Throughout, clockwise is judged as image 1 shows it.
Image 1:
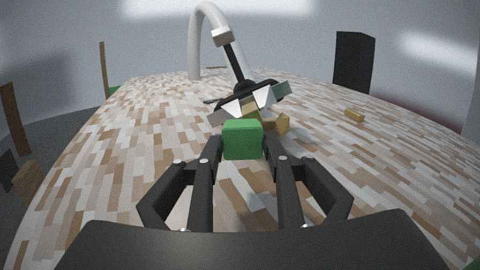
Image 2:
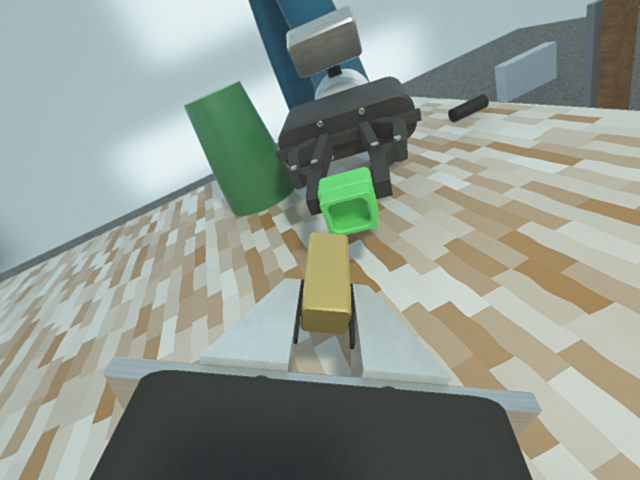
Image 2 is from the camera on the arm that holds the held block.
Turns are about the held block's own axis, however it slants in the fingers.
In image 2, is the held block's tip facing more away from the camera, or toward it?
away
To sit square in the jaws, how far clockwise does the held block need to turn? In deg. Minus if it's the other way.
0
